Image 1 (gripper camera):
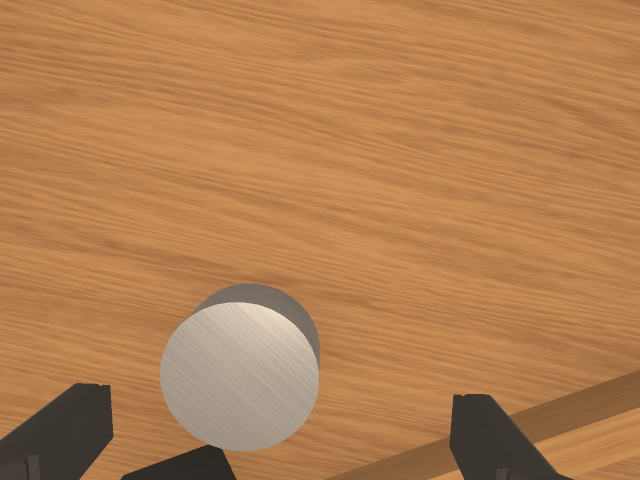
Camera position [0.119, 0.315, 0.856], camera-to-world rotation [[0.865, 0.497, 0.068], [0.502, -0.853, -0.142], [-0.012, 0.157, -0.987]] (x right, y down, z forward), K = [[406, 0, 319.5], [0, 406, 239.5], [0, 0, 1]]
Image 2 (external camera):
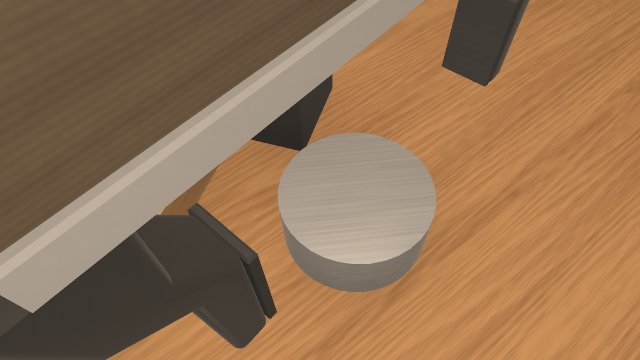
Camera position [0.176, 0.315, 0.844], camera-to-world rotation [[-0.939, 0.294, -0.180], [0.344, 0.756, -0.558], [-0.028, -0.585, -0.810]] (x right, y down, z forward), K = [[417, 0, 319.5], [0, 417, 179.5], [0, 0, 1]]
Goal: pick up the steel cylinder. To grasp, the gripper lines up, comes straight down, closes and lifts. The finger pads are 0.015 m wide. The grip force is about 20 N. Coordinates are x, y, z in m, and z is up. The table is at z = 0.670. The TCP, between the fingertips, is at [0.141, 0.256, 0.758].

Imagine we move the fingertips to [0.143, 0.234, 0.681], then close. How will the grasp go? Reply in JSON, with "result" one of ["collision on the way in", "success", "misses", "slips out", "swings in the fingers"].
{"result": "collision on the way in"}

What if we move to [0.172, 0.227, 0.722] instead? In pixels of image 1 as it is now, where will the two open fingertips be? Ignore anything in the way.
[206, 457] and [450, 464]

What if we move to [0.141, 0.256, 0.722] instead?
[165, 352] and [419, 359]
